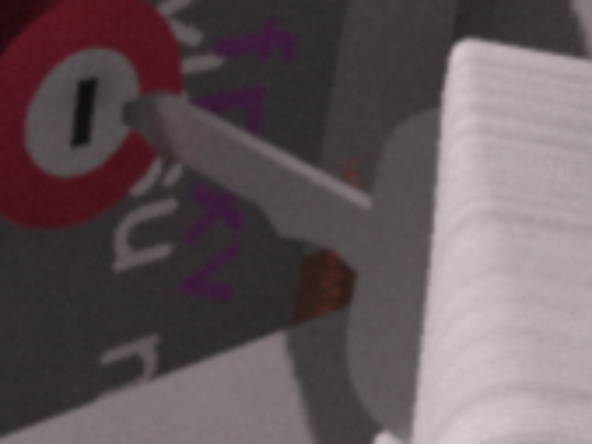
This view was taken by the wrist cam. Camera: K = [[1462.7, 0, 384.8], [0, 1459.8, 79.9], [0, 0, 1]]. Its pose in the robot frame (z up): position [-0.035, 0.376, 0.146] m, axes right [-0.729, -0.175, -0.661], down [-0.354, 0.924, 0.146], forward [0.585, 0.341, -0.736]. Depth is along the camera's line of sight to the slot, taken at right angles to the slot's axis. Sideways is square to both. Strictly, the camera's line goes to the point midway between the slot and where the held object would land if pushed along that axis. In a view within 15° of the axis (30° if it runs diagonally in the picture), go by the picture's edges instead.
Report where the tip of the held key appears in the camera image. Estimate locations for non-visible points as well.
x=129, y=111
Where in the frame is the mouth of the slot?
x=83, y=112
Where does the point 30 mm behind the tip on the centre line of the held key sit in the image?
x=377, y=247
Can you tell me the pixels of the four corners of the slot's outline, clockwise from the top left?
x=77, y=80, x=98, y=76, x=89, y=144, x=69, y=149
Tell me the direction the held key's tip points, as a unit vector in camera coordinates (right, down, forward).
[-0.75, -0.34, 0.57]
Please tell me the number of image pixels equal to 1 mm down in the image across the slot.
11.3
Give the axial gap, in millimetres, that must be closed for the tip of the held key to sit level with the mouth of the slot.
2 mm
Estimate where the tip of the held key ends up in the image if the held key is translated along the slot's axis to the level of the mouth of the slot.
x=116, y=103
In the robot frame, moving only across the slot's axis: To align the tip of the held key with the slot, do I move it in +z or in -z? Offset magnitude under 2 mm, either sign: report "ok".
+z
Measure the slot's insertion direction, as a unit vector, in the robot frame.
[1.00, 0.00, 0.00]
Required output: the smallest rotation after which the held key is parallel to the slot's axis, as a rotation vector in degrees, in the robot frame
[0, 2, 0]
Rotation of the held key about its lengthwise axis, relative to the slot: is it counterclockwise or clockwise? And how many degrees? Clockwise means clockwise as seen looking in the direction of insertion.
0.0°
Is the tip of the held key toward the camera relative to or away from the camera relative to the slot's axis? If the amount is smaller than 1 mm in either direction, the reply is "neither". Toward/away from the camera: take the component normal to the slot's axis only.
Away
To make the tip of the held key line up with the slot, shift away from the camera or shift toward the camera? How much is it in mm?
Toward, 3 mm
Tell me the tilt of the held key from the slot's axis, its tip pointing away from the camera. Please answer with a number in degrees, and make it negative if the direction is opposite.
-1.1
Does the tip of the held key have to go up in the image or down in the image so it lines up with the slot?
Down
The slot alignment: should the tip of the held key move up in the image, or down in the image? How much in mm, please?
Down, 2 mm
